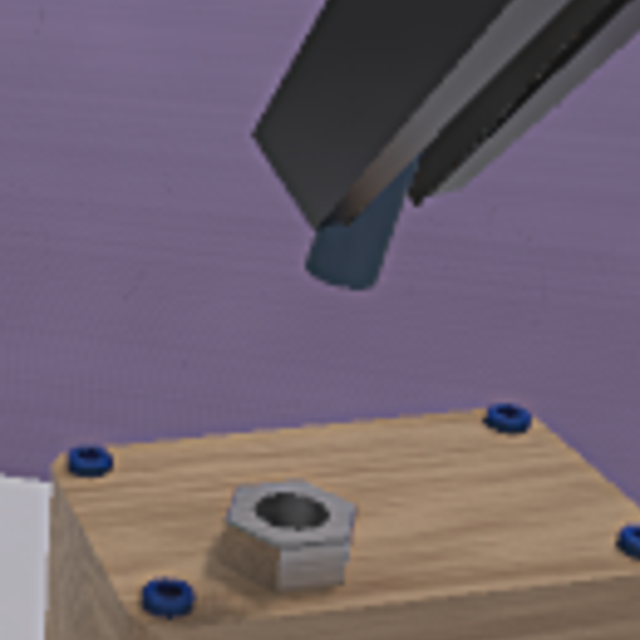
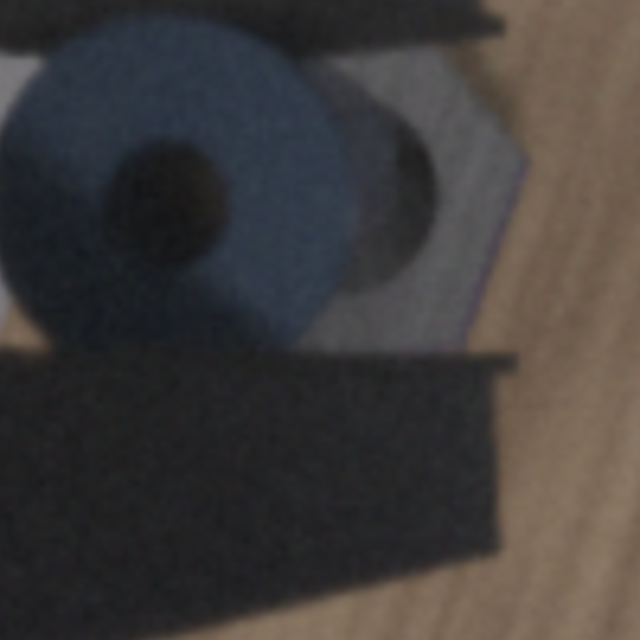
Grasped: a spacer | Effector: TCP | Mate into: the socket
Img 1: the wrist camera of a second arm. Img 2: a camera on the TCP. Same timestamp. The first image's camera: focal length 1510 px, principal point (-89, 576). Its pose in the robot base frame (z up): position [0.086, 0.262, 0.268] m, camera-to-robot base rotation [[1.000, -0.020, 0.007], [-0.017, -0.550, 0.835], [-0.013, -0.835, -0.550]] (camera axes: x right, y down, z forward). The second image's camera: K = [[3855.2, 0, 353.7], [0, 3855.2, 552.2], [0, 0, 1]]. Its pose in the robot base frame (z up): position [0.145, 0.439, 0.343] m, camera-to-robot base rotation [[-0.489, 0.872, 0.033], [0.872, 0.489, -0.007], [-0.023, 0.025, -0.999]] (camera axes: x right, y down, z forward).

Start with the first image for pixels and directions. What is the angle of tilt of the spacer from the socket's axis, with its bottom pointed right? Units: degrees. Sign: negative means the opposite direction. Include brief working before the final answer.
Bottom at (340, 274)
10 mm back along its center line: (366, 193)
If it were straight, that would be at (353, 191)
The difference has a component of 14.0 px right
At about 9.07 px/mm, that's 14.0 / 9.07 = 1.5 mm
Its top leans asin(1.5 / 10) = 9° that way, so its bottom points left
Answer: -9

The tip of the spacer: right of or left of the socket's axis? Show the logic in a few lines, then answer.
Bottom at (340, 274), socket at (291, 511)
Gap along the axis ≈ 32.6 mm
Pushed straight in, it lands at (304, 511)
Its miss has a component of 12.7 px right
Scale that way ≈ 7.94 px/mm
Offset = 12.7 / 7.94 = 1.6 mm
Answer: right
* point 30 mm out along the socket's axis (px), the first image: (323, 294)
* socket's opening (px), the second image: (334, 193)
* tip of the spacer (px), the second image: (284, 169)
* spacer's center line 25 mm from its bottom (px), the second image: (168, 203)
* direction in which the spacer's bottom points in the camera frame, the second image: [0.13, -0.14, 0.98]
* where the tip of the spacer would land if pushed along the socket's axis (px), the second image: (313, 222)
